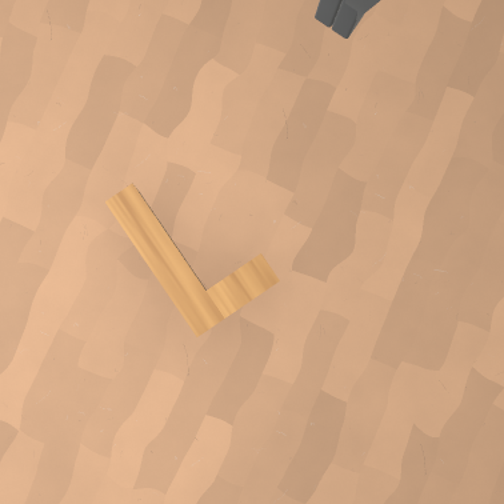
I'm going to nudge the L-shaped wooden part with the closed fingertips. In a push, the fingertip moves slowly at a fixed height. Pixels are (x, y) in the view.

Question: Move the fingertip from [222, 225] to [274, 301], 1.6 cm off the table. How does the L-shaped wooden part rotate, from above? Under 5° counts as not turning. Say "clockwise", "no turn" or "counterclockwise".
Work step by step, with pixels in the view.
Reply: In the view, it goes mostly down.
The center of mass is at [189, 269].
The push's line passes right of the center of mass.
Pushing down, right of the center of mass, turns it clockwise.
Answer: clockwise
